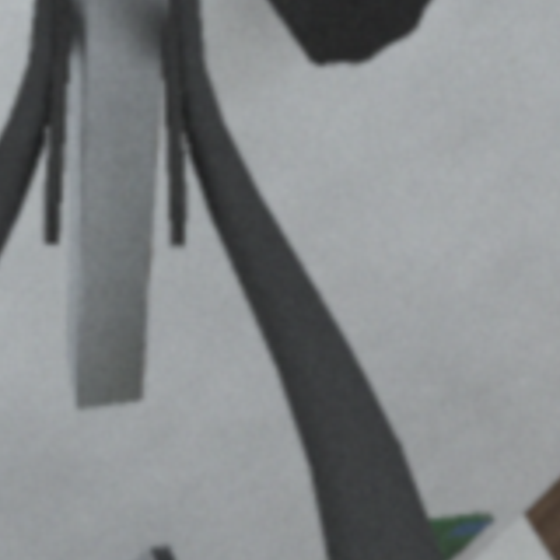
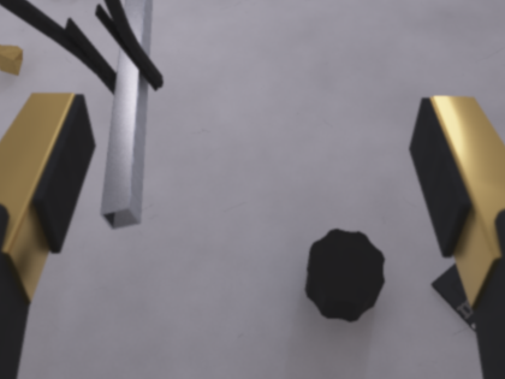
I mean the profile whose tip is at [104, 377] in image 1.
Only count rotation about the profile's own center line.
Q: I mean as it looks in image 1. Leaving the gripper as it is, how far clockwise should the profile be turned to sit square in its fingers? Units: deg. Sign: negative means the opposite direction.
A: 11

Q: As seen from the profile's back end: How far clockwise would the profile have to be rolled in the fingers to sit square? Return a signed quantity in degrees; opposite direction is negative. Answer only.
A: 11
